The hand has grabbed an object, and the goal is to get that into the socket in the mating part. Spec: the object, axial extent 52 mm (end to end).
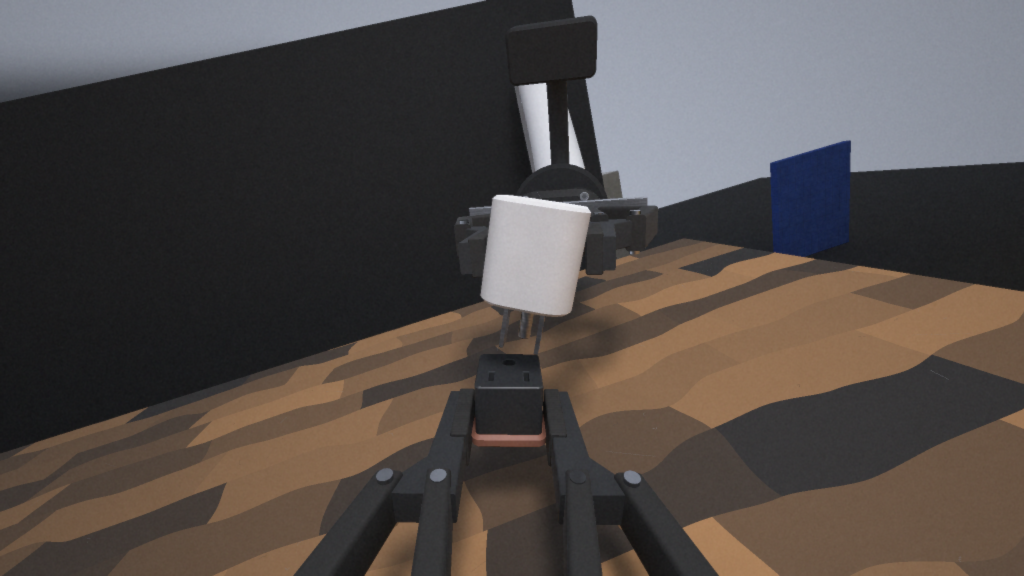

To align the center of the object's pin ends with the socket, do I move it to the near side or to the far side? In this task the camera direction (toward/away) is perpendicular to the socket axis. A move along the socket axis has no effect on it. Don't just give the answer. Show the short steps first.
Leading end at (521, 342), socket at (509, 369)
Gap along the axis ≈ 9.3 mm
Pushed straight in, it lands at (521, 365)
Its miss has a component of 4.2 px to the far side
Scale that way ≈ 1.24 px/mm
Offset = 4.2 / 1.24 = 3.4 mm
Final answer: near side

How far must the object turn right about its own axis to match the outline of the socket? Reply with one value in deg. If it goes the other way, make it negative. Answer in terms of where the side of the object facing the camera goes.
+10

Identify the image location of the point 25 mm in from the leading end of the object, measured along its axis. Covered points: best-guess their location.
(531, 279)

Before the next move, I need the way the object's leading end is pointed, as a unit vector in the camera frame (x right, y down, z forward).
[-0.14, 0.95, 0.28]

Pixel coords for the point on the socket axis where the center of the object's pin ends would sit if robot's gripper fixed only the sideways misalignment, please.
(509, 346)
